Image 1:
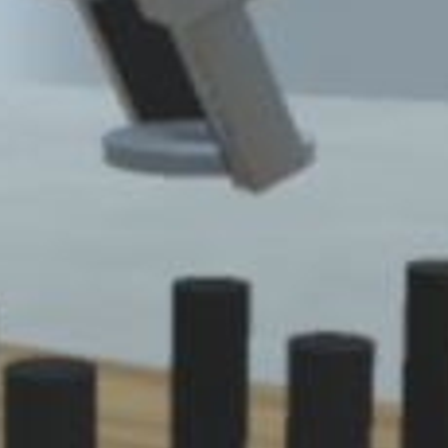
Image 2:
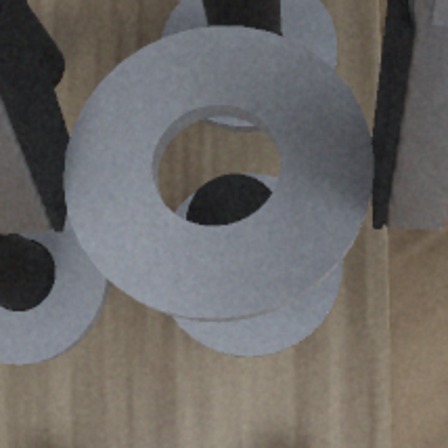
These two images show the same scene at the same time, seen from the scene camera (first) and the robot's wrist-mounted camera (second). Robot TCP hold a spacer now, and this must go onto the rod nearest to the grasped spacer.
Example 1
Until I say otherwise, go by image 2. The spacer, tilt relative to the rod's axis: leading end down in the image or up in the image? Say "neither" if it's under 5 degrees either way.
neither
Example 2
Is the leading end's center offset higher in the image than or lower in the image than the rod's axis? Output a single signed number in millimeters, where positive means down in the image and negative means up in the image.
-0.8
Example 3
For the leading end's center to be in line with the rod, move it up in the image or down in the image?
Down
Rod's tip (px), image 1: [211, 283]
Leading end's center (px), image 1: [209, 159]
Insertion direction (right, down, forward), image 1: [-0.03, 0.97, 0.22]
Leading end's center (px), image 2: [219, 173]
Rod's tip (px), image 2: [233, 218]
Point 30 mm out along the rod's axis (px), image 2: [213, 164]
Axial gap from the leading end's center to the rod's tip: 22.9 mm
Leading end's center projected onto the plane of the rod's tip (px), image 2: [233, 213]
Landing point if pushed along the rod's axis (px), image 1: [207, 284]
